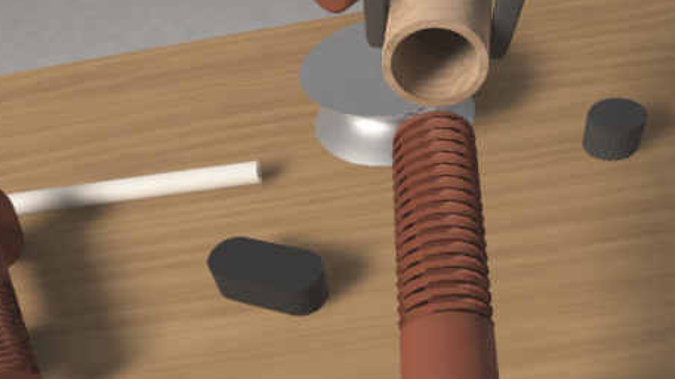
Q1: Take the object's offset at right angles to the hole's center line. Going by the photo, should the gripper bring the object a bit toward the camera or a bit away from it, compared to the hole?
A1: A bit toward the camera, 8.4 mm.

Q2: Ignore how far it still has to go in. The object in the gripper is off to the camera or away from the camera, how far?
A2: Away from the camera, 8.4 mm.

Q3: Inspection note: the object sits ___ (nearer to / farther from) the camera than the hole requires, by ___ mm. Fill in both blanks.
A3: Farther from, 8.4 mm

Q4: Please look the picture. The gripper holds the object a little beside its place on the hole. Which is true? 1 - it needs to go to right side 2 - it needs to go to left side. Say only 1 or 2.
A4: 2

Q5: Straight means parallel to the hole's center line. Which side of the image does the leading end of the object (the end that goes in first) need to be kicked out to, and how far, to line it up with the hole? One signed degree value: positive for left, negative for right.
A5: -8°

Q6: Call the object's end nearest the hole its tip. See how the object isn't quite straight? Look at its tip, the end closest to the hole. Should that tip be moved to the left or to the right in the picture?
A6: Right
